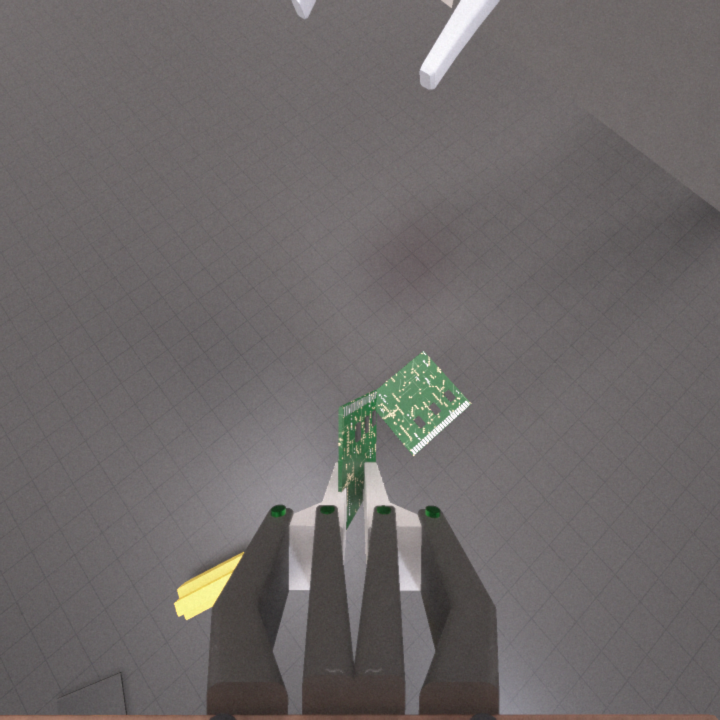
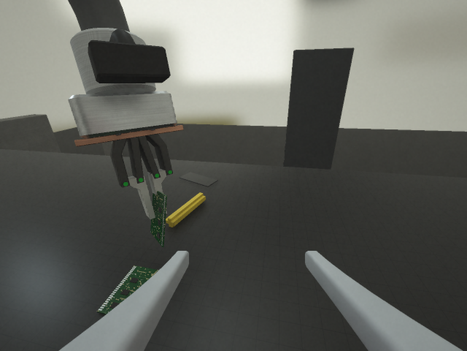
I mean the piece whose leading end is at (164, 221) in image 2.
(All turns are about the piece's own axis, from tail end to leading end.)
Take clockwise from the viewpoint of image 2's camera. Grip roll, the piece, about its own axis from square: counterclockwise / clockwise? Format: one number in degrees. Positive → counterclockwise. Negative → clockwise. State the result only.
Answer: -17.3
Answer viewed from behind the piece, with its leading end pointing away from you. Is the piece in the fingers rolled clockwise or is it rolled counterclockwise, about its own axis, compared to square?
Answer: counterclockwise
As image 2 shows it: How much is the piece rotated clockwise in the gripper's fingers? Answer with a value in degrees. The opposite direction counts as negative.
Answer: 17.3
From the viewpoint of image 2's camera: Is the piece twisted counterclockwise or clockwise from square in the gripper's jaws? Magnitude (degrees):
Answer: clockwise, 17.3°
